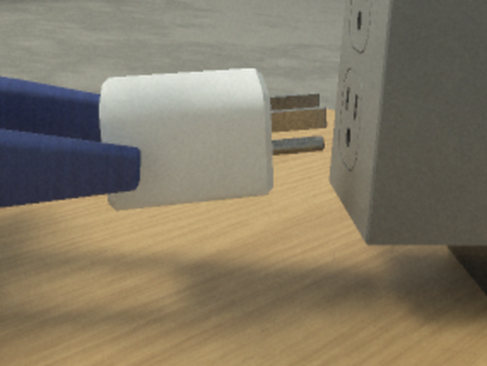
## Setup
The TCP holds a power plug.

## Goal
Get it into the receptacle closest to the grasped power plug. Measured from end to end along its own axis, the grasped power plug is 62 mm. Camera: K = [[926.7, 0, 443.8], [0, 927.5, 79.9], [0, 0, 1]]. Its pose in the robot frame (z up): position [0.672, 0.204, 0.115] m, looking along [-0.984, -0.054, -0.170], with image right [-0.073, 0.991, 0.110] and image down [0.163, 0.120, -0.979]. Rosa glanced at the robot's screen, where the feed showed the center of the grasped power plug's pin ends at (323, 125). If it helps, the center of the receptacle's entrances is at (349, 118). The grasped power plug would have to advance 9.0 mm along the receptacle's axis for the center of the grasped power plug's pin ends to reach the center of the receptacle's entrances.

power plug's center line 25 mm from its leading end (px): (239, 132)
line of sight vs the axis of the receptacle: 77.7°
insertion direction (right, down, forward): [0.95, 0.05, 0.31]
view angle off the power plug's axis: 81.1°
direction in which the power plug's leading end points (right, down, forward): [0.96, -0.07, 0.28]
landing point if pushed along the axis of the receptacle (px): (352, 126)
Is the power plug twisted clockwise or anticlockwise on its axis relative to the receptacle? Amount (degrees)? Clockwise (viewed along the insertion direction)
7.6° clockwise
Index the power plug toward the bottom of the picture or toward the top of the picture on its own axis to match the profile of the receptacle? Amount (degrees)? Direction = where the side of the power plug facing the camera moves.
7.6° up
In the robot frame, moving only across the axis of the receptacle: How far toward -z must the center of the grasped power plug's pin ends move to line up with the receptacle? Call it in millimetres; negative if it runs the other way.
-1.4
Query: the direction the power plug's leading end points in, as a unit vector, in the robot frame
[-0.36, 0.92, 0.13]
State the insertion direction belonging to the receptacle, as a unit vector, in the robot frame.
[-0.36, 0.93, 0.00]
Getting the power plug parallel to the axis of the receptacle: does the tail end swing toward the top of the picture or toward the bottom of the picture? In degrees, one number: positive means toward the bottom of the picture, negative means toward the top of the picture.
-7.1
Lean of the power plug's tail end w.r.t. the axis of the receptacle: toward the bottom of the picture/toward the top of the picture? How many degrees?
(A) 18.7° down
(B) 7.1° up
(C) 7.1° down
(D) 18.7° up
C
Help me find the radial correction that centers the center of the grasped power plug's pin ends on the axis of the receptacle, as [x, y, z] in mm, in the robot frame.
[-3.6, -1.4, 1.4]
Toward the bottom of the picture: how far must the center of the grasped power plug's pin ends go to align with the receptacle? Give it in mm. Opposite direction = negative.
-2.3
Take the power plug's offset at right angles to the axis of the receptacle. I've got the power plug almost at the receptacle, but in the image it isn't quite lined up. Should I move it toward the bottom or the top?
top
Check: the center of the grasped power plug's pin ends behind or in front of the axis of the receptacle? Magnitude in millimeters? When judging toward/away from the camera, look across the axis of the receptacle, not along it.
Can't tell exactly from this view: somewhere between 8.0 mm in front and 3.0 mm behind. A closer look or another angle would help.
